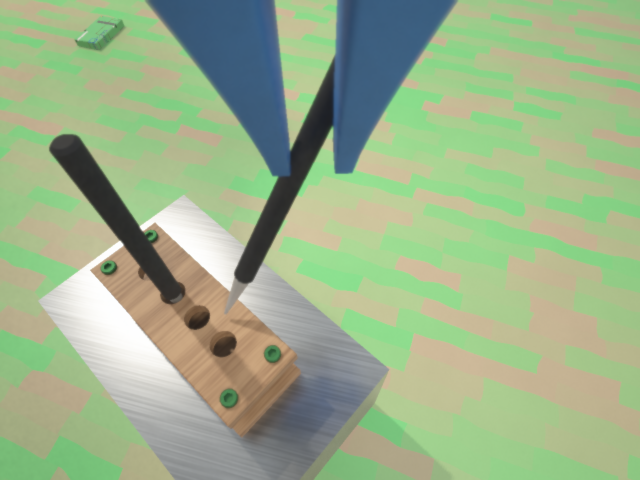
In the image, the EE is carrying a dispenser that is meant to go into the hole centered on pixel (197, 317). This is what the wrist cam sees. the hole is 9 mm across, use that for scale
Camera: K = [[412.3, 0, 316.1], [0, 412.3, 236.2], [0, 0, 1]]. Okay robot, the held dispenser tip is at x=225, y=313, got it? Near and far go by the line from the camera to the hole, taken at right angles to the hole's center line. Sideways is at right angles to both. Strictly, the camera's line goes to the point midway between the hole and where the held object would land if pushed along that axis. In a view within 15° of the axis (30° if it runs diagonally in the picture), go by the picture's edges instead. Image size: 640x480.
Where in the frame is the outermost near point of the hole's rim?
x=203, y=327

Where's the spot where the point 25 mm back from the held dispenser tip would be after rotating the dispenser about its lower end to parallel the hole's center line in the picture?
x=207, y=279

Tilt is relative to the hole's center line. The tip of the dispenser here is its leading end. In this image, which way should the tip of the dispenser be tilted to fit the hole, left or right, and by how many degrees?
Right, 31 degrees

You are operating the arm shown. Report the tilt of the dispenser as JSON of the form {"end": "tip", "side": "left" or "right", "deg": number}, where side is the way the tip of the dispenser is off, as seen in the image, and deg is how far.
{"end": "tip", "side": "left", "deg": 31}

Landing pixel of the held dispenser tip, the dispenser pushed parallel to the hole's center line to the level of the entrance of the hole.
x=227, y=316

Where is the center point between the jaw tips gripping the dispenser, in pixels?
x=311, y=158

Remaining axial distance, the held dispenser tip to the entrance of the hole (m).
0.0028 m

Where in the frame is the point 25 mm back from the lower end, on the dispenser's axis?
x=249, y=263

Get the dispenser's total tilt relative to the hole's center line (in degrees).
31
